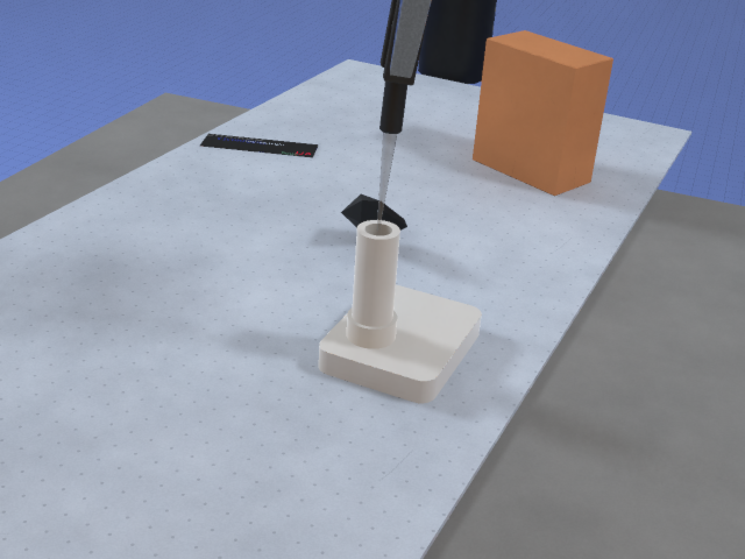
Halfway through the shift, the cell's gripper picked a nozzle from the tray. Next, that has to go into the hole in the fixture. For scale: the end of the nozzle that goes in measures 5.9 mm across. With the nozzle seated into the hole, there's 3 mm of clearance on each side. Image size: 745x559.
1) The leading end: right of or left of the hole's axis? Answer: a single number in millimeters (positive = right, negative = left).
0
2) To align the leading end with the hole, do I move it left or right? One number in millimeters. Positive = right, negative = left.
0
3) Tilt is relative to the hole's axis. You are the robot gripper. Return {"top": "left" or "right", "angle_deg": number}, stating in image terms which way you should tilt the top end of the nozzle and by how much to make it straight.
{"top": "left", "angle_deg": 3}
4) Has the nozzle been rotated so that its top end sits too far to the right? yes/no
yes
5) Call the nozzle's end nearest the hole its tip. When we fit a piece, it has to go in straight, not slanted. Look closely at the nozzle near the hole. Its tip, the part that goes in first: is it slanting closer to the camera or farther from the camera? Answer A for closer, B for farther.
A
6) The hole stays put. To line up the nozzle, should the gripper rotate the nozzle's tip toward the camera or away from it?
Rotate the tip 10° away from the camera.
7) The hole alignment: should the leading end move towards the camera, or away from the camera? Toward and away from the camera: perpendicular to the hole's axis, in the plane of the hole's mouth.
away
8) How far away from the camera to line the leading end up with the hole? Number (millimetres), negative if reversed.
5
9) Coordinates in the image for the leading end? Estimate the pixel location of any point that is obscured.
(378, 230)
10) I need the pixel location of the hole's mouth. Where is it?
(378, 229)
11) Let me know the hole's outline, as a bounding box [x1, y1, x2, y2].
[364, 223, 392, 235]
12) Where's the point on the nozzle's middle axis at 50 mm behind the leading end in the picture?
(392, 114)
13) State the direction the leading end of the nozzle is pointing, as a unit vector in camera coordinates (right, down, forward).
[-0.12, 0.94, 0.33]
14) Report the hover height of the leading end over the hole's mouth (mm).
2 mm
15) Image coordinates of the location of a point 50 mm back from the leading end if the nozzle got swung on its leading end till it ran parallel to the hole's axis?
(386, 118)
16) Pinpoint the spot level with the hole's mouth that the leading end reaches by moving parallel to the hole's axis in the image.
(377, 235)
